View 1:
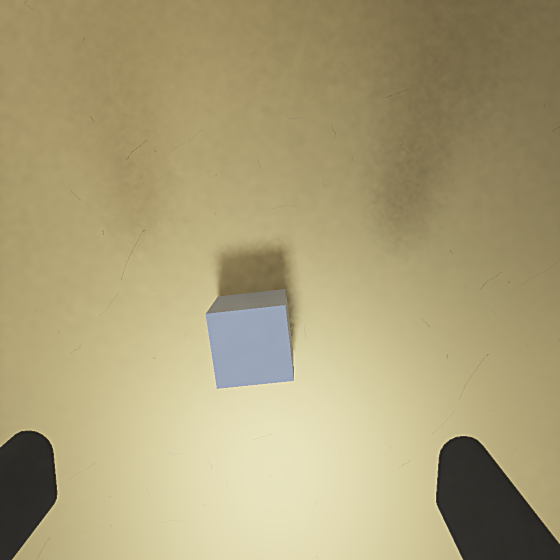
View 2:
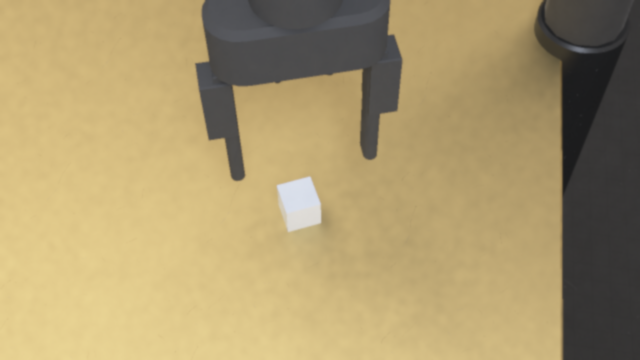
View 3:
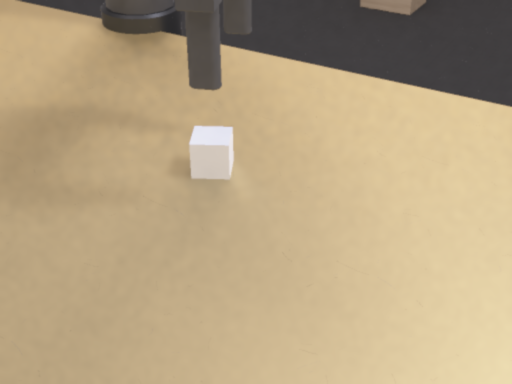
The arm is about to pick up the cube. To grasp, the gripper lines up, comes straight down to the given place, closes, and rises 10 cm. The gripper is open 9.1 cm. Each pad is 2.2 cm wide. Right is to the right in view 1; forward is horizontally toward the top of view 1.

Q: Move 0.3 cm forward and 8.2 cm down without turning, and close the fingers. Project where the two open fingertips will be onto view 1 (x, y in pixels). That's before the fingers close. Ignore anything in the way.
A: [155, 346] and [374, 348]

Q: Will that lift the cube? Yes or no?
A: Yes
